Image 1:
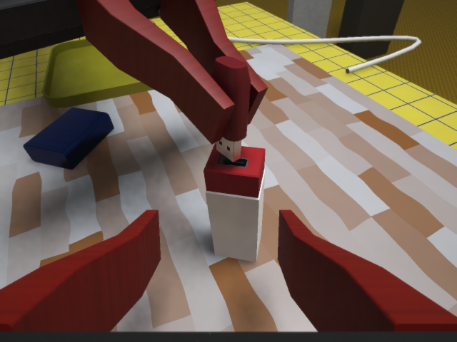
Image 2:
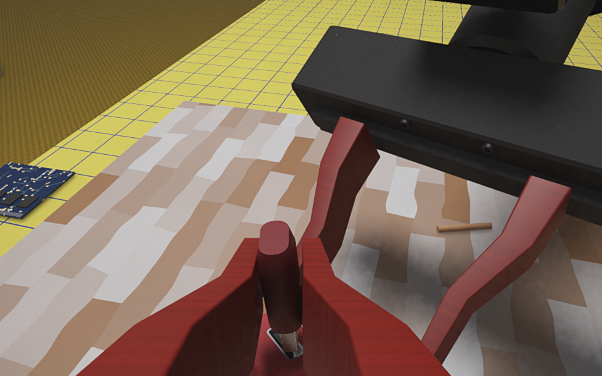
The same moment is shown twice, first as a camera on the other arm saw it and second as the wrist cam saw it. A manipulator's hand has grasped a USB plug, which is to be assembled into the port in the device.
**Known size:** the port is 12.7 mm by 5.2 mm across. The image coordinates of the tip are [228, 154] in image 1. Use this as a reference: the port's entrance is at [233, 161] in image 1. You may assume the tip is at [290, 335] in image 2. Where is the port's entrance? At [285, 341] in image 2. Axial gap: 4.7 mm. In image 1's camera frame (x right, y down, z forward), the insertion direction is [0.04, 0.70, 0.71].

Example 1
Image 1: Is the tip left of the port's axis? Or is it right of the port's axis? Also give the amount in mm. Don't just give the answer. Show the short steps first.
Tip at [228, 154], port at [233, 161]
Gap along the axis ≈ 4.7 mm
Pushed straight in, it lands at [228, 162]
Its miss has a component of 4.6 px left
Scale that way ≈ 2.14 px/mm
Offset = 4.6 / 2.14 = 2.1 mm
=> left, 2.1 mm
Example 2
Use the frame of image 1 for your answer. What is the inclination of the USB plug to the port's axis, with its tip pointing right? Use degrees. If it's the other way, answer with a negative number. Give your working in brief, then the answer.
Tip at [228, 154]
30 mm back along its center line: [230, 92]
If it were straight, that would be at [224, 94]
The difference has a component of 5.7 px right
At about 2.61 px/mm, that's 5.7 / 2.61 = 2.2 mm
Its top leans asin(2.2 / 30) = 4° that way, so its tip points left
=> -4
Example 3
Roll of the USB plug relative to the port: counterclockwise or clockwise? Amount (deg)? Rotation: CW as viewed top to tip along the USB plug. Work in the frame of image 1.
clockwise, 37 degrees
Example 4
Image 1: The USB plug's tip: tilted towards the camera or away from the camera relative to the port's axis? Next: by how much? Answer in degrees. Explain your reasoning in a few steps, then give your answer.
Tip at [228, 154]
30 mm back along its center line: [230, 92]
If it were straight, that would be at [224, 94]
The difference has a component of 2.3 px away from the camera
At about 1.3 px/mm, that's 2.3 / 1.3 = 1.8 mm
Its top leans asin(1.8 / 30) = 3° that way, so its tip points towards the camera
=> towards, 3 degrees
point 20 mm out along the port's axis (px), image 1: [231, 125]
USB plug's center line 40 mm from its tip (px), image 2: [274, 241]
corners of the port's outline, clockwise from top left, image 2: [267, 331], [280, 323], [303, 350], [290, 359]
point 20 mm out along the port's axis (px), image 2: [284, 300]
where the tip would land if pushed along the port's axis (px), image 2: [290, 344]
